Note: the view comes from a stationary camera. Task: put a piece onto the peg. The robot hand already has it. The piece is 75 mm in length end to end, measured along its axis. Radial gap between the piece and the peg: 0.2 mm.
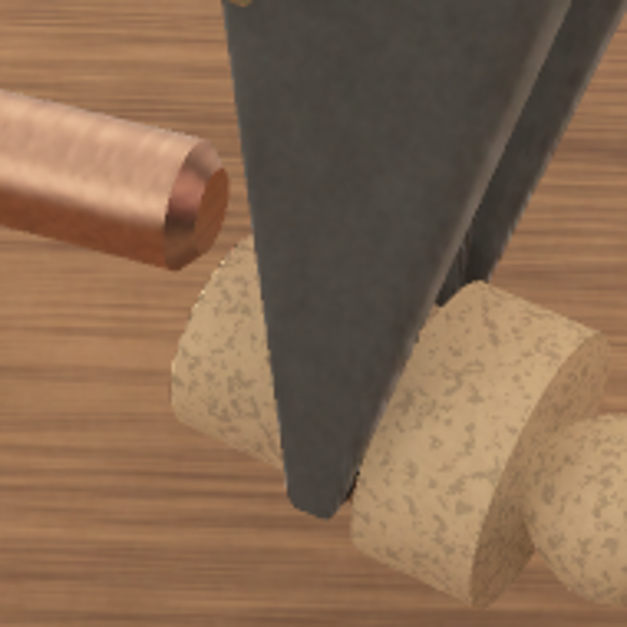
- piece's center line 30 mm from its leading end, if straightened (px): x=559, y=416
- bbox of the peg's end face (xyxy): [194, 168, 229, 254]
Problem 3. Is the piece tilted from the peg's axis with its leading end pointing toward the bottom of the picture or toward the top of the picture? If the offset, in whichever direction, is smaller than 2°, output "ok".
up
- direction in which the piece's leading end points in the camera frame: [-0.85, -0.39, 0.36]
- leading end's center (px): x=223, y=326
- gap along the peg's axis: 1.5 mm
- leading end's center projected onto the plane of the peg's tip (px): x=207, y=322
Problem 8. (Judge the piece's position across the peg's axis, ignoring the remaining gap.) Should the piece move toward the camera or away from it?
toward
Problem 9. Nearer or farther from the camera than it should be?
farther
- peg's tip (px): x=212, y=211
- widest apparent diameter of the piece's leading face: 209 px
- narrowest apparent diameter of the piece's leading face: 71 px
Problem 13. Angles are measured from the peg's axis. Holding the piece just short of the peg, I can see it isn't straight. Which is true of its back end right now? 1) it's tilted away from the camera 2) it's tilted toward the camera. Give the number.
2
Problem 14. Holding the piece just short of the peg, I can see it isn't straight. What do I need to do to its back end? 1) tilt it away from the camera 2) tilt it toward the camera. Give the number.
1
